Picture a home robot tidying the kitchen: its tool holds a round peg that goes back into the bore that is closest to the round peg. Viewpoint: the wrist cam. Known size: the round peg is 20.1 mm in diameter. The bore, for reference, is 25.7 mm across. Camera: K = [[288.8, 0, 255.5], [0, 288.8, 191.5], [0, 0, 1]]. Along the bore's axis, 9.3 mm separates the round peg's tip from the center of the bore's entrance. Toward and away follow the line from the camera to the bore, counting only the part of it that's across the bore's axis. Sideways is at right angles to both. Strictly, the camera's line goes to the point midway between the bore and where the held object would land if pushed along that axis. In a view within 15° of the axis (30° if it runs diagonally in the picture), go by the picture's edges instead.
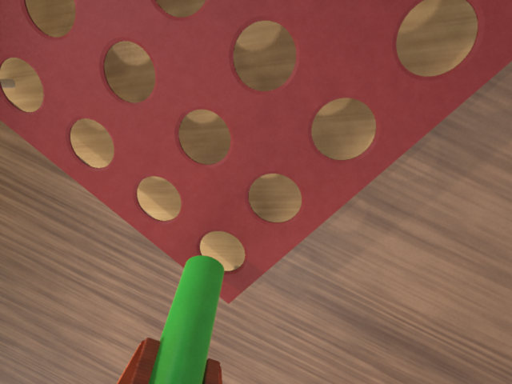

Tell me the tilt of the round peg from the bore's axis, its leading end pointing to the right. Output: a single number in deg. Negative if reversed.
-13
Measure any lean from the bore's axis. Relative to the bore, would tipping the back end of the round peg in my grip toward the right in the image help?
No
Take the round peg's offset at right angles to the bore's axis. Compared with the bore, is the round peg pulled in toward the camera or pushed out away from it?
Pushed out
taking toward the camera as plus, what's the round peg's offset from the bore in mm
-5 mm
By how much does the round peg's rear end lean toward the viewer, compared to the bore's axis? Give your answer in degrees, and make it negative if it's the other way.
-10
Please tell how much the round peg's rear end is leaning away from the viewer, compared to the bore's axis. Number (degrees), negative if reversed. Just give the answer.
10
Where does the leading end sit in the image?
(205, 266)
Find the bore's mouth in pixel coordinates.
(221, 252)
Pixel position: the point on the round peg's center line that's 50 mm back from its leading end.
(176, 373)
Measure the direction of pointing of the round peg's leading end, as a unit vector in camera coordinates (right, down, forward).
[0.08, -0.60, 0.80]
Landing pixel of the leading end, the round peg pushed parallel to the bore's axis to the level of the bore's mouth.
(211, 256)
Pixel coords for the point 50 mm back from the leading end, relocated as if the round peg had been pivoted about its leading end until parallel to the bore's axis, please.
(154, 351)
